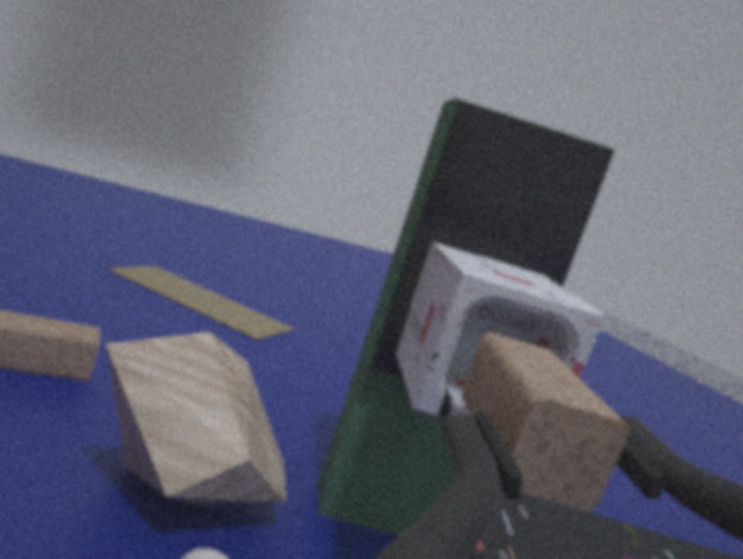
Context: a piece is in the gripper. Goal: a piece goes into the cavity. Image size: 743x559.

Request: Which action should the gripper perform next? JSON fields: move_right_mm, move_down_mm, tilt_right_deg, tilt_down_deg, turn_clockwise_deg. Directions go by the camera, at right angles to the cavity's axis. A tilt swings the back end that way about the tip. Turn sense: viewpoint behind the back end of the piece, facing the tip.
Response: {"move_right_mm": 1.8, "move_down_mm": -1.2, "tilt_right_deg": 0, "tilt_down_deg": 0, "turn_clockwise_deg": 0}
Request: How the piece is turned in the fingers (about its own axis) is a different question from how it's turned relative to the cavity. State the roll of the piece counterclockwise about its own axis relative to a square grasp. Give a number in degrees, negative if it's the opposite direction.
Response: -17
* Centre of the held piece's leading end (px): [507, 377]
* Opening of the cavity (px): [508, 363]
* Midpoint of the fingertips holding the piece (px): [537, 422]
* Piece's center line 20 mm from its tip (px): [533, 413]
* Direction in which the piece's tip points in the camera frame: [0.00, -0.19, 0.98]
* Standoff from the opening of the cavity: 6.0 mm
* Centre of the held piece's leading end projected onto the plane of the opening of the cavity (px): [500, 368]
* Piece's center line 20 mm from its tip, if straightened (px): [534, 413]
